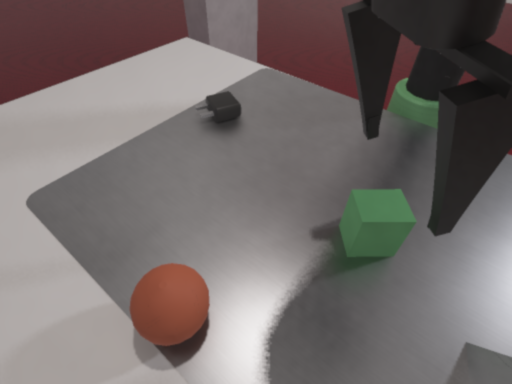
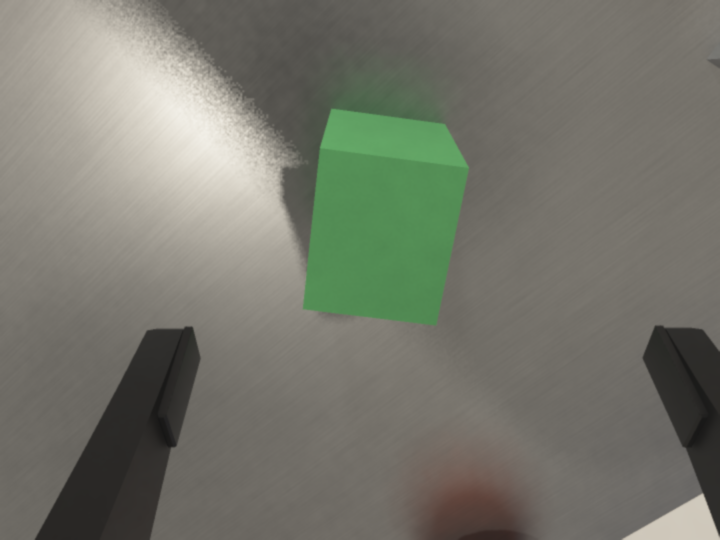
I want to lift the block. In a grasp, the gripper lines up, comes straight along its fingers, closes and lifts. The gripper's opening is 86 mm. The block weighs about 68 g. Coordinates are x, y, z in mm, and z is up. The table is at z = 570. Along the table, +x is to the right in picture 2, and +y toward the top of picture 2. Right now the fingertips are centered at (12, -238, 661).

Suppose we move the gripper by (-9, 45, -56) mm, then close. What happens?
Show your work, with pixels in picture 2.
Open fingertips: (197, 61) and (551, 58)
Their height above the table: 34 mm
Way in: clear.
Between the pads: nothing. They close 8 mm to the side of it.
Answer: The fingers miss it, and close on air.
